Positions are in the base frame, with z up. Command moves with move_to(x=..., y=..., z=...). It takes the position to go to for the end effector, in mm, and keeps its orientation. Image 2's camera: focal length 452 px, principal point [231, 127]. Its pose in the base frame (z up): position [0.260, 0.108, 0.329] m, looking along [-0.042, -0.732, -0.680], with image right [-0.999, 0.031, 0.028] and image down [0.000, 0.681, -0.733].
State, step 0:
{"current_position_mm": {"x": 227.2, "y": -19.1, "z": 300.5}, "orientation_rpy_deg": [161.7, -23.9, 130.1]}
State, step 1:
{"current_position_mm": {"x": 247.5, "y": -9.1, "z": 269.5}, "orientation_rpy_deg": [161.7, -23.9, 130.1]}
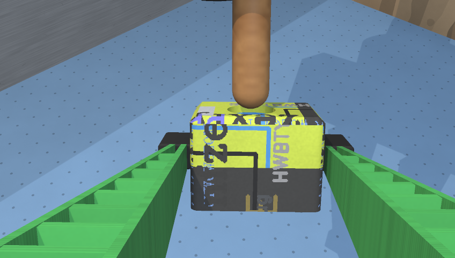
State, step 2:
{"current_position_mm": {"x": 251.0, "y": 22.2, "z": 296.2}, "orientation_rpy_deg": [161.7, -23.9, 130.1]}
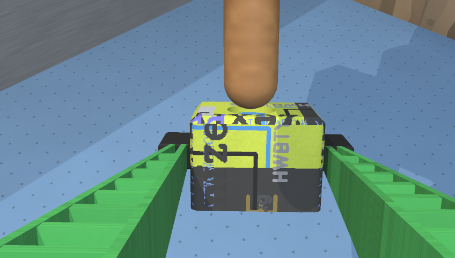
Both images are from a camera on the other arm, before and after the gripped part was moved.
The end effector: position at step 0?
{"x": 227.2, "y": -19.1, "z": 300.5}
